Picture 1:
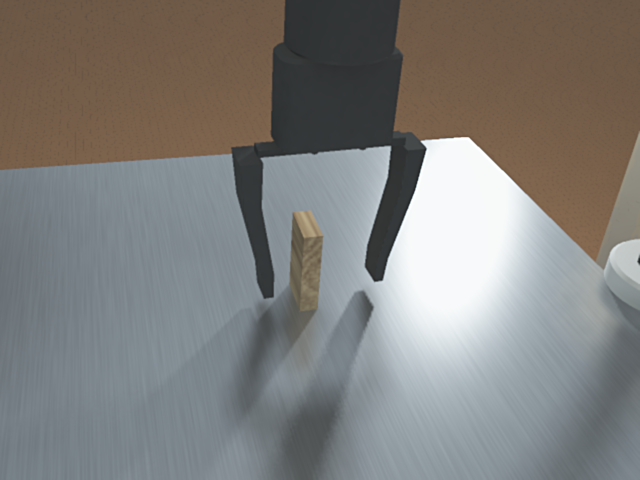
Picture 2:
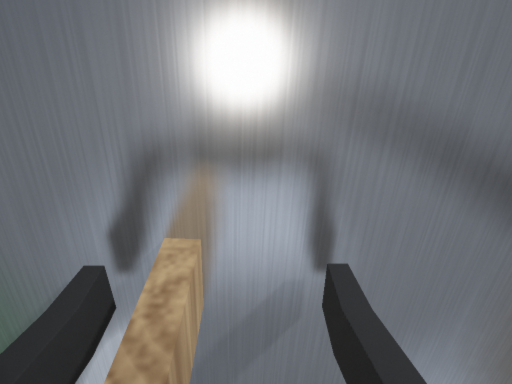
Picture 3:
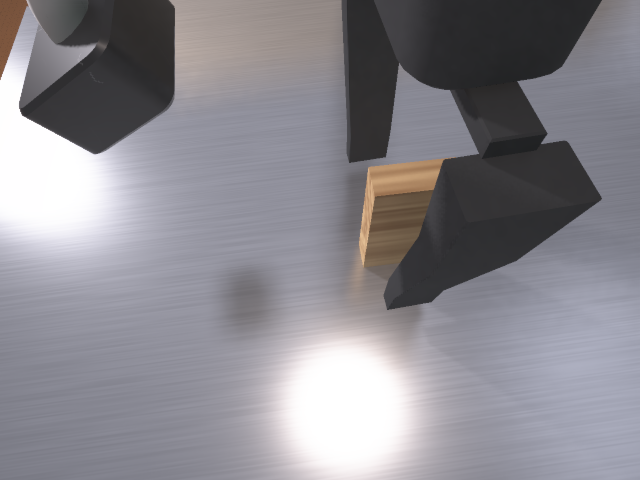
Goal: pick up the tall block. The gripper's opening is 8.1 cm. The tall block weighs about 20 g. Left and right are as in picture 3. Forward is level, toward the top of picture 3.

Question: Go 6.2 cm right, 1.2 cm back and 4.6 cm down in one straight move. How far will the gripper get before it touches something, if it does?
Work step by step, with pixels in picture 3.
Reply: Path of the gripper's tip: (384, 219) to (478, 273)
Height above the table: 1.0 cm to -3.6 cm
After 1.8 cm, a finger hits the table at (372, 177).
Answer: About 1.8 cm
